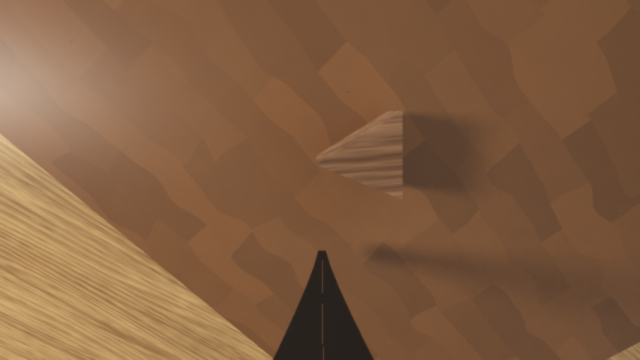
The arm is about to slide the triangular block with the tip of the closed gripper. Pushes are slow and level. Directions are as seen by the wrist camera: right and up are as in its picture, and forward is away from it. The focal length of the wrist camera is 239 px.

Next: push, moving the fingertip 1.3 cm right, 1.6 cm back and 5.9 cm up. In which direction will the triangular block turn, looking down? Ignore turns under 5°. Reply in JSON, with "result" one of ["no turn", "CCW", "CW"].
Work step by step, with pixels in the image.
The push goes from [322, 257] to [345, 159].
In the image, it goes mostly up.
The center of mass is at [368, 155].
The push's line passes left of the center of mass.
Pushing up, left of the center of mass, turns it clockwise.
Answer: {"result": "CW"}

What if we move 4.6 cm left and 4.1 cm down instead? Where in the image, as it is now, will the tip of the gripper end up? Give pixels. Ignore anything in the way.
[246, 323]
